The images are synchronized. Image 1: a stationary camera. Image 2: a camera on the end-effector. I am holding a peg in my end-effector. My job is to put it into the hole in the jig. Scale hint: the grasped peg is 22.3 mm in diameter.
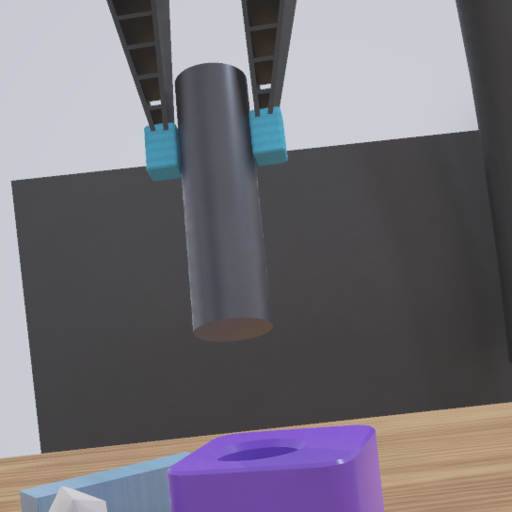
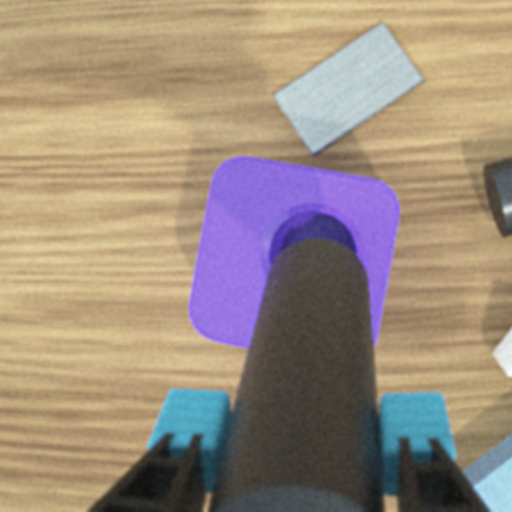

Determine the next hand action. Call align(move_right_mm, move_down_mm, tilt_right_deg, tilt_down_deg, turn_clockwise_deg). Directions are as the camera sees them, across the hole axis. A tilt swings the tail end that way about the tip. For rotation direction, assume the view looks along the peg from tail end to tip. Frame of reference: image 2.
align(-3.7, -5.7, -2, -20, 0)
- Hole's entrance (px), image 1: (257,449)
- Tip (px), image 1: (233,330)
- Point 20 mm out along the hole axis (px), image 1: (249,376)
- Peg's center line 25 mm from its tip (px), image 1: (225,247)
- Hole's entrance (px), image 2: (312,255)
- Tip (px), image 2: (317,286)
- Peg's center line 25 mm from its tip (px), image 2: (312,342)
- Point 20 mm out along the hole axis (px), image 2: (305,258)
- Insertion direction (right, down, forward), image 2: [0.04, 0.17, 0.98]
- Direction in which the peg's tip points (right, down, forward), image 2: [0.01, -0.18, 0.98]
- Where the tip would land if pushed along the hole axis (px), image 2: (326,277)
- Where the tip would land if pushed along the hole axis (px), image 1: (246,446)

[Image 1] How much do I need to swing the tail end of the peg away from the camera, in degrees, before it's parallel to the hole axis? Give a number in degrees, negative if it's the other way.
-20.1

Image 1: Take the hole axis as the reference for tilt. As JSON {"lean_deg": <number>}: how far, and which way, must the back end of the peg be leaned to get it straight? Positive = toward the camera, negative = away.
{"lean_deg": 20.1}

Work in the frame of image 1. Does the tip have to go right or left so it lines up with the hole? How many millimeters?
2.9 mm right

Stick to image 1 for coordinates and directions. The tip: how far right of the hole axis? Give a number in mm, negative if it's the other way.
-2.9
